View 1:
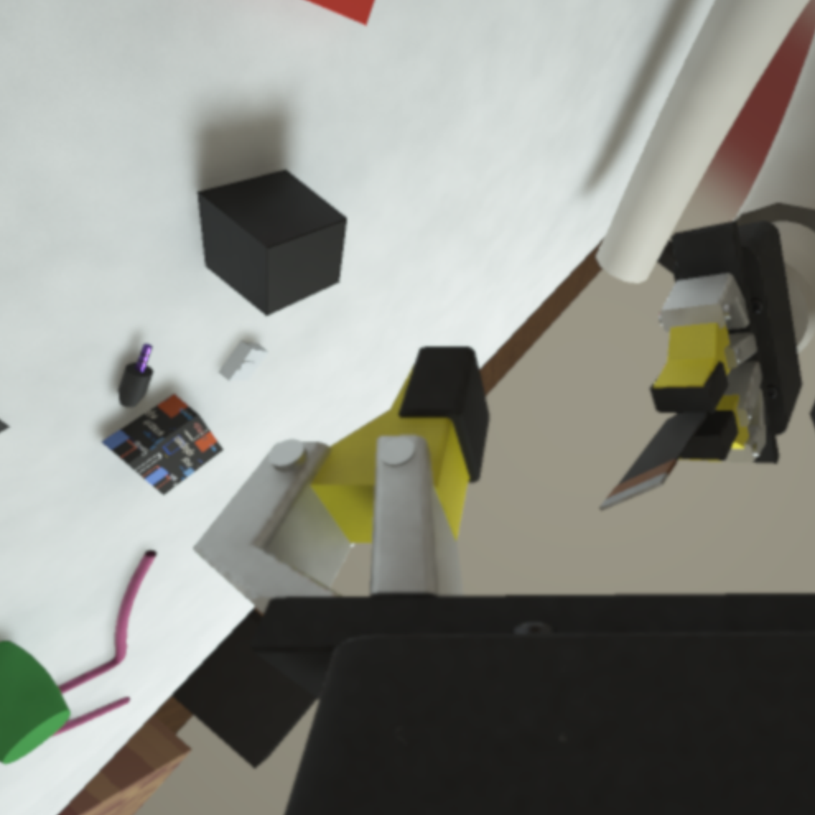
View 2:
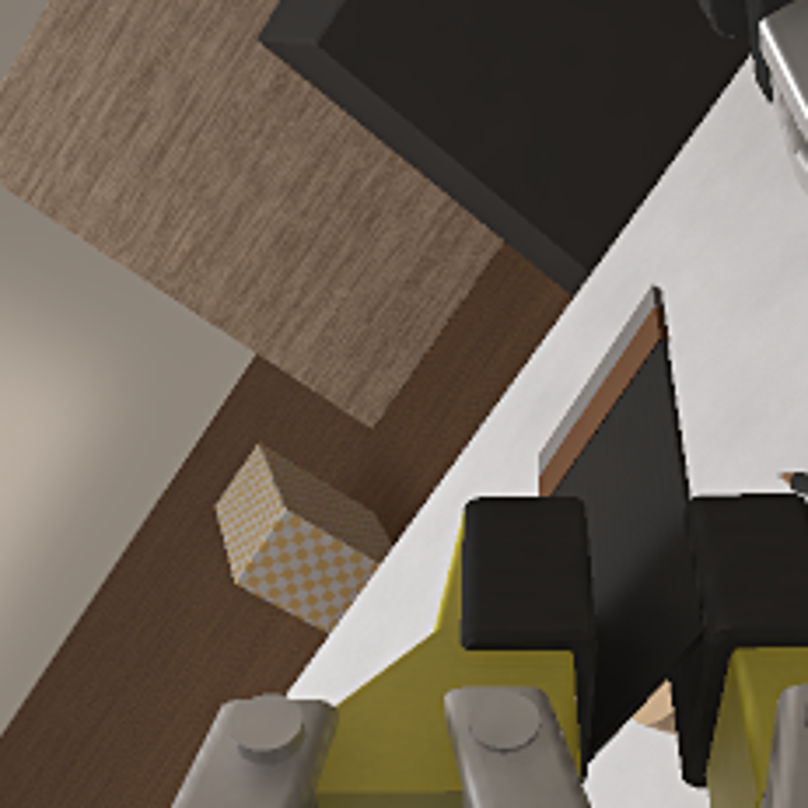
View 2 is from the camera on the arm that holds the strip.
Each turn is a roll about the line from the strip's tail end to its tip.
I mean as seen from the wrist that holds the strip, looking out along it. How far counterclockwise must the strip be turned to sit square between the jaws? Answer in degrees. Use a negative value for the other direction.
+27

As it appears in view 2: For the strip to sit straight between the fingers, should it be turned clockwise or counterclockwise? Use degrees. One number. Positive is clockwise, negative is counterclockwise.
-27

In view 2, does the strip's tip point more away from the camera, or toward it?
away

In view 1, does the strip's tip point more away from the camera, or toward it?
toward

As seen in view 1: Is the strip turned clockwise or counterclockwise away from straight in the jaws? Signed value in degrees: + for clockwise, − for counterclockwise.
-27
